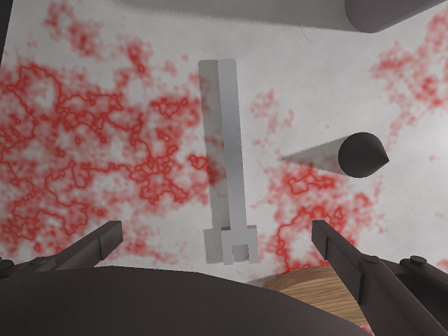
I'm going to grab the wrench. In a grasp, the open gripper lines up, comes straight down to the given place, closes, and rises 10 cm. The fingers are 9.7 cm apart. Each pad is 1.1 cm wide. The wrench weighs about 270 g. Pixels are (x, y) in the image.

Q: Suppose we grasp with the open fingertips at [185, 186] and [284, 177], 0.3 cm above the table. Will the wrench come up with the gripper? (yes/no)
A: yes
